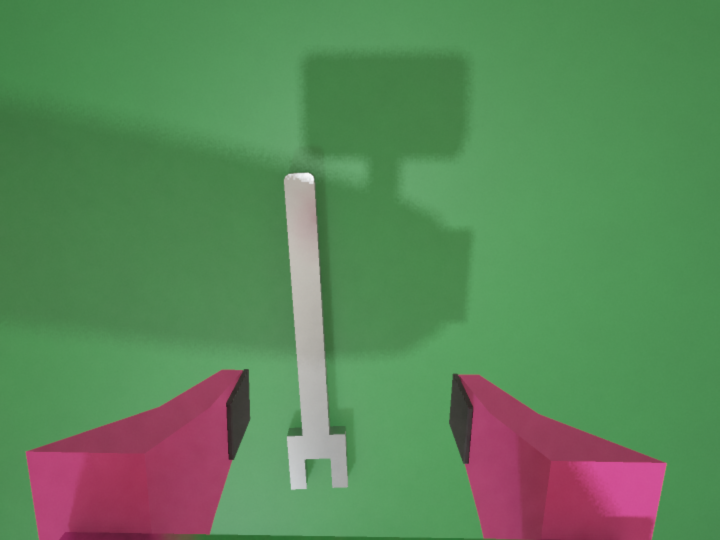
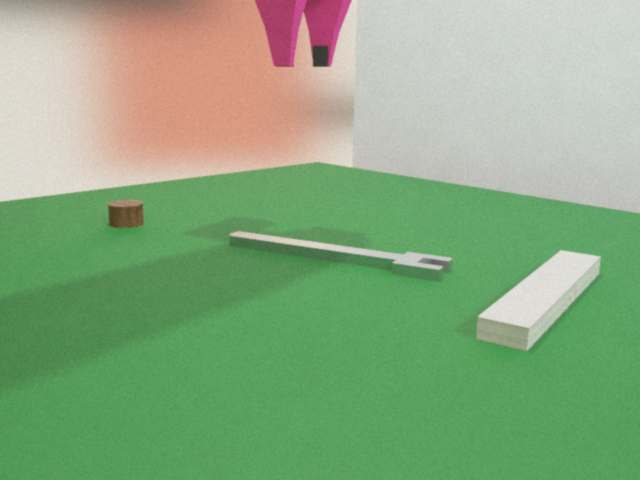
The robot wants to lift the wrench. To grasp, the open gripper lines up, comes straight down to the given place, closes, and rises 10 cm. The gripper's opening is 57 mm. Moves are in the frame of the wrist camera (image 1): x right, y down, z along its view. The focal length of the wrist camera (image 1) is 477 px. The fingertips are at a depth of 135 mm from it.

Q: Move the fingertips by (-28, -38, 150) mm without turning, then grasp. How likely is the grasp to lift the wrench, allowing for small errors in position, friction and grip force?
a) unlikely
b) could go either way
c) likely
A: c

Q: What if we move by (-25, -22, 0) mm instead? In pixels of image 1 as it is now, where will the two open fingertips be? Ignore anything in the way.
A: (161, 318) and (363, 322)

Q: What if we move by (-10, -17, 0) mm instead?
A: (213, 333) and (414, 338)

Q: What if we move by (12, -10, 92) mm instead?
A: (318, 322) and (438, 325)

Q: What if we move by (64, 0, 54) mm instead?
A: (443, 358) and (586, 361)
